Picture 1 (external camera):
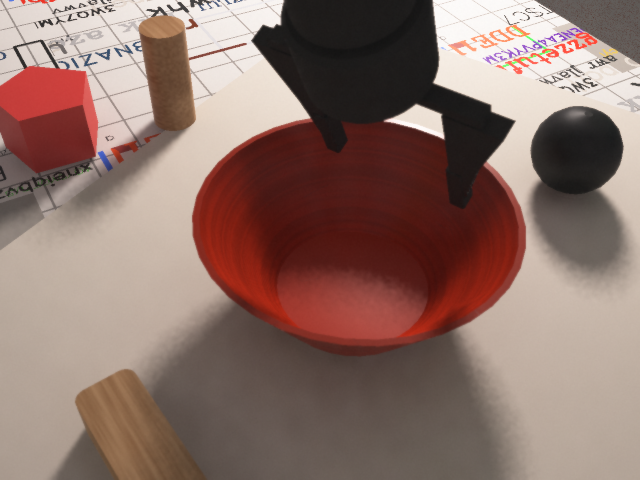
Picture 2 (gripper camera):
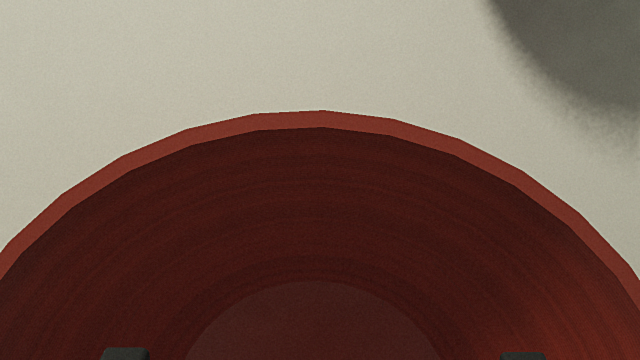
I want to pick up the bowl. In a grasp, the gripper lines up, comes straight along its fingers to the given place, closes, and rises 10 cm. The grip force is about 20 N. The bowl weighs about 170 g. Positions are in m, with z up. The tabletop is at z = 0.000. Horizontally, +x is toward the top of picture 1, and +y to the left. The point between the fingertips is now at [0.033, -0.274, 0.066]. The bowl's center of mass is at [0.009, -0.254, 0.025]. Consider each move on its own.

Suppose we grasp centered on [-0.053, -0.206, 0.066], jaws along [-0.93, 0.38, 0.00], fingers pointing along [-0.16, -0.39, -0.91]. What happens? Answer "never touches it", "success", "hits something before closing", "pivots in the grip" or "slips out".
never touches it

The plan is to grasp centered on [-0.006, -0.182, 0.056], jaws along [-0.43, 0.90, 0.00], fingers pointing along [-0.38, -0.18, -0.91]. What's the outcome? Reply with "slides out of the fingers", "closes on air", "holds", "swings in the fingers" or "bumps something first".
swings in the fingers
